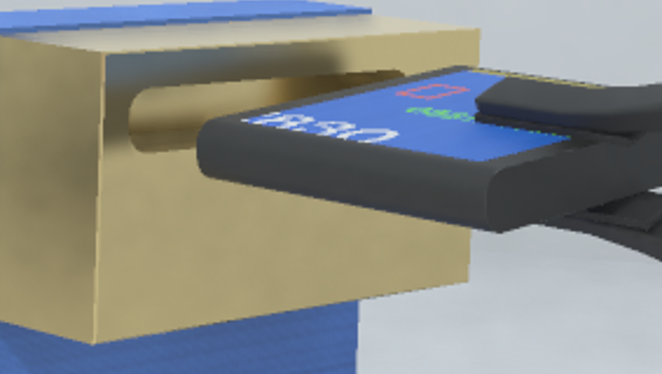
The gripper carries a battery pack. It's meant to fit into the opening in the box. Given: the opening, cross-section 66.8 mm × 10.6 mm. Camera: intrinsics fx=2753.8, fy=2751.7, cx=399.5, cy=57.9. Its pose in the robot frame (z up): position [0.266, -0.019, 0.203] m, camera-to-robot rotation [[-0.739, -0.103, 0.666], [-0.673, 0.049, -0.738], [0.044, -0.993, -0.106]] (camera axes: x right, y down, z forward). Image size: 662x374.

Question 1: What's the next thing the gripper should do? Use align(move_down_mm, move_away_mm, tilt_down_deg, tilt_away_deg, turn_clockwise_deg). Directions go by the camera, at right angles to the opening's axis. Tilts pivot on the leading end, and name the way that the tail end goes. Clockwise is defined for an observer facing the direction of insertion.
align(0.2, -0.2, 0, 0, 5)
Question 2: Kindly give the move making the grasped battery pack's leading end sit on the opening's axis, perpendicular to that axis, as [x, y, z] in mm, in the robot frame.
[0.0, 0.2, -0.1]
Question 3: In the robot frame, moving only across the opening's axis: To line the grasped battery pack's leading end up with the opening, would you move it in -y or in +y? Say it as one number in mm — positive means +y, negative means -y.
0.2
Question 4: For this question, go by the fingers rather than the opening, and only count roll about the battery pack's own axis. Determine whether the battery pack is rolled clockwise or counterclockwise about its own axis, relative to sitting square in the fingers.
Clockwise
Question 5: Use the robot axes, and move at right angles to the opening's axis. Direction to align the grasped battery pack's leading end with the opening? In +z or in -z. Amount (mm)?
-z, 0.1 mm
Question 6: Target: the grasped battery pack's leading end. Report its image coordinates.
(340, 118)
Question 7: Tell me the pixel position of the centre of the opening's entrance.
(276, 109)
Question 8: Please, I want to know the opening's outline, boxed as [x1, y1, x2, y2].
[130, 70, 407, 152]
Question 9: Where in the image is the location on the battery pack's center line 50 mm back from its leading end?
(577, 157)
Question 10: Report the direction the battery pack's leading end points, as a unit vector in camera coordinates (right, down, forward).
[-0.74, -0.10, 0.67]
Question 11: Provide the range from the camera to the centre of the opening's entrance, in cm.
46.5 cm
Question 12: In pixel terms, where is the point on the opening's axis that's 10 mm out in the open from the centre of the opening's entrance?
(319, 116)
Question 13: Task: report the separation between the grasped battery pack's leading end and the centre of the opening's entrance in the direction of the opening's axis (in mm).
14.8 mm
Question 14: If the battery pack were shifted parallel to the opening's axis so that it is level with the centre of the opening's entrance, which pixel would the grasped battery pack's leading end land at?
(277, 108)
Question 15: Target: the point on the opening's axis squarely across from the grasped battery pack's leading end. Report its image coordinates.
(339, 119)
